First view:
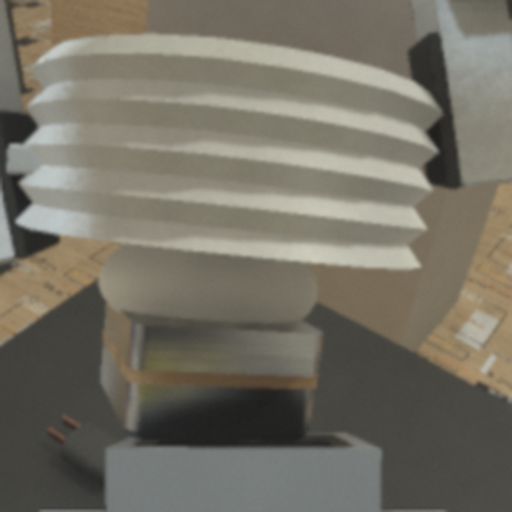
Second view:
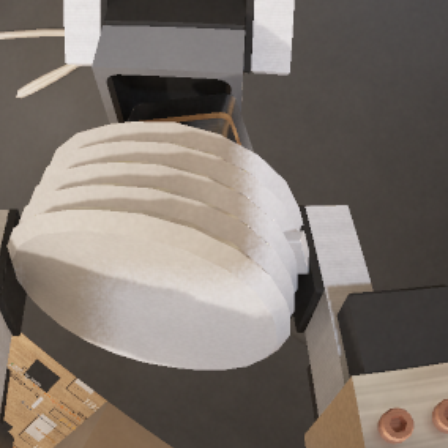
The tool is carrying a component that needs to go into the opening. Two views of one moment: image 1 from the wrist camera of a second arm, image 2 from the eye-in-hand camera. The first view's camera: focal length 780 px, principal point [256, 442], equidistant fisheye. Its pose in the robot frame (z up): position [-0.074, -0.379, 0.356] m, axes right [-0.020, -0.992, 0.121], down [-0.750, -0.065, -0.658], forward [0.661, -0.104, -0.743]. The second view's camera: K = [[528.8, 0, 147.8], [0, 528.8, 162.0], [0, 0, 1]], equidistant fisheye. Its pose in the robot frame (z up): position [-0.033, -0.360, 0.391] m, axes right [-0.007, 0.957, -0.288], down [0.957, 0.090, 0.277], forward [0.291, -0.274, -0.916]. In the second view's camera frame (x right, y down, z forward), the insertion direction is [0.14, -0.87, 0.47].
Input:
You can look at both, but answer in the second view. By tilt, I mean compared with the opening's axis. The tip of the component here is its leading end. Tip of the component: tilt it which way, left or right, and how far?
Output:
8.2° to the left
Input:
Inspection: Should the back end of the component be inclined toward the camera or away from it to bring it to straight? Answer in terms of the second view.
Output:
The back end should be inclined 13.8° away from the camera.
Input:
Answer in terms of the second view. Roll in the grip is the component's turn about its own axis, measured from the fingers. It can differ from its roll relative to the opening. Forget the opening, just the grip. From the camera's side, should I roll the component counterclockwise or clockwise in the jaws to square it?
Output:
clockwise
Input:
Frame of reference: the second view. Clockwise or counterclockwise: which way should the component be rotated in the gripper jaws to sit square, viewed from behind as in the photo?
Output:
Clockwise
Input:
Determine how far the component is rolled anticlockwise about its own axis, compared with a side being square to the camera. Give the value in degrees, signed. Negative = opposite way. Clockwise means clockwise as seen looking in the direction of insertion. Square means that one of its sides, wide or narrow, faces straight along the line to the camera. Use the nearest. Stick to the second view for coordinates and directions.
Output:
30.7
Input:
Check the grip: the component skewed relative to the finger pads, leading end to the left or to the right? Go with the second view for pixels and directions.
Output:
right
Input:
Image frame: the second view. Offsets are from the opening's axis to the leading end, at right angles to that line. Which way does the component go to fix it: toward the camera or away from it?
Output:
Toward the camera, 3 mm.
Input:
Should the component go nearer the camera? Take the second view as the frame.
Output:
Yes
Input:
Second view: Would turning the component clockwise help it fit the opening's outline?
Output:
Yes.
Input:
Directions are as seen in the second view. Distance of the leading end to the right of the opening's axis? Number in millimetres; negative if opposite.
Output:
6
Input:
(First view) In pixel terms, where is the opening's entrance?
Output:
[243, 439]
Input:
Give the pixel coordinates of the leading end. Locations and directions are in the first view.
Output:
[197, 411]
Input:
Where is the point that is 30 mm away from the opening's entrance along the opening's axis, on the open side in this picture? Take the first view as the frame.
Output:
[244, 200]
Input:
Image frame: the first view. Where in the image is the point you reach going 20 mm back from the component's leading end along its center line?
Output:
[214, 257]
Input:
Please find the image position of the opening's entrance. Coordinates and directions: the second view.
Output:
[171, 112]
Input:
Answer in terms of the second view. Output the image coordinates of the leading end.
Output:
[198, 137]
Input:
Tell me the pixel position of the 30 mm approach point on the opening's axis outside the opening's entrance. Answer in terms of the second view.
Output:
[151, 245]
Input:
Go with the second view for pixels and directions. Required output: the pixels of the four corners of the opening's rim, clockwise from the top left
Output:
[109, 77], [226, 82], [225, 144], [126, 137]
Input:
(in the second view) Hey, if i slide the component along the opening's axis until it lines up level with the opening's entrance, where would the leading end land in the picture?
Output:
[199, 124]
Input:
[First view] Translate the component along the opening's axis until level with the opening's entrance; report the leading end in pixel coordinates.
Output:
[197, 437]
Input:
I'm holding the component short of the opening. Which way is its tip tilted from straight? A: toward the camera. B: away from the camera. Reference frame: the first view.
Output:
B
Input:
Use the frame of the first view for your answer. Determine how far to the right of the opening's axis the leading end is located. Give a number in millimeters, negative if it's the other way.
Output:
-6
